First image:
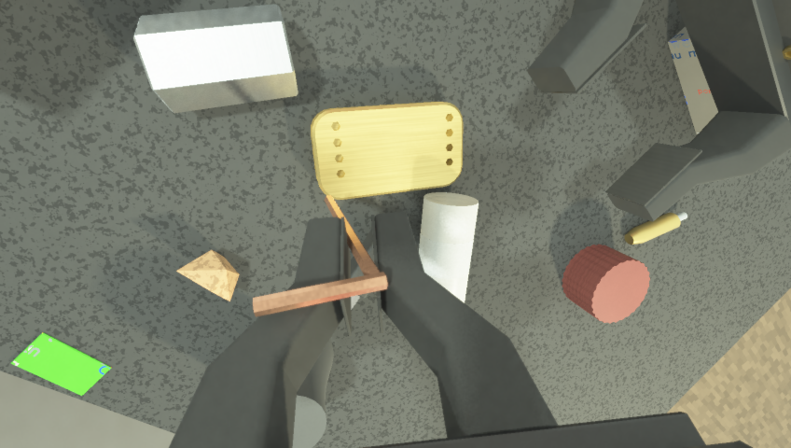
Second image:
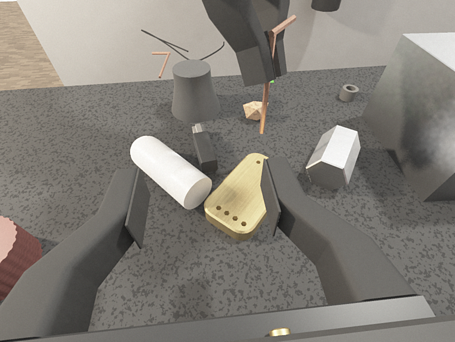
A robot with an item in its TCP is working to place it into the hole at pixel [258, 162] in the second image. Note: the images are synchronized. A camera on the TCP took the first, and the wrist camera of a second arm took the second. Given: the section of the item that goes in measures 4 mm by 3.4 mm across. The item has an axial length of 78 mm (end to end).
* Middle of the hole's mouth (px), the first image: (340, 173)
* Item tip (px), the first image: (328, 199)
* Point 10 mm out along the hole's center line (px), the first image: (343, 178)
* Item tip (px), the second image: (261, 132)
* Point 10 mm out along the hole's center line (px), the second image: (259, 153)
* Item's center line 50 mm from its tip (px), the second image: (268, 74)
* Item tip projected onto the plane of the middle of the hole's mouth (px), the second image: (258, 153)
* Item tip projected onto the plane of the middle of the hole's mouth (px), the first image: (323, 186)
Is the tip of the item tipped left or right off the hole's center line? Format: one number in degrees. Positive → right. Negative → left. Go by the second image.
1
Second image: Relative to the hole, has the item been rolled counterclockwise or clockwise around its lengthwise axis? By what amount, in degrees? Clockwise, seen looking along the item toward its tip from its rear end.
Hard to tell from this view: probably between 25 degrees clockwise and 4 degrees counterclockwise. I'd look again from closer, or from another side.
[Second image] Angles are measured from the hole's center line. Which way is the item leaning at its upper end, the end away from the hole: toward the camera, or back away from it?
Toward the camera
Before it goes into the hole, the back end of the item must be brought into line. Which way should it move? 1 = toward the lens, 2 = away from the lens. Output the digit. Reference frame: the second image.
2
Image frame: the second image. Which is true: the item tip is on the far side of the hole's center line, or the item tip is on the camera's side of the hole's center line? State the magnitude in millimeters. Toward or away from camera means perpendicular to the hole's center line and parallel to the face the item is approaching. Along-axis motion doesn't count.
Far side, 10 mm
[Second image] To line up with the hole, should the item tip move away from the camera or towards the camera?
Towards
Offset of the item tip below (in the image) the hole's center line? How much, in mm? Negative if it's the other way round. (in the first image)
6
